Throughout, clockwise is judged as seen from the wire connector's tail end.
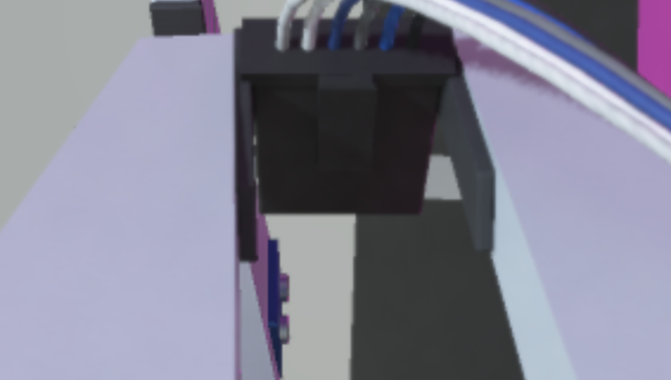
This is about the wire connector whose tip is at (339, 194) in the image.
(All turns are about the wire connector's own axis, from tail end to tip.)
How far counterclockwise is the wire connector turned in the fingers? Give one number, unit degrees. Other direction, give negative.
-3
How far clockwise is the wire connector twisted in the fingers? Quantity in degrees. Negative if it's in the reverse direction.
3
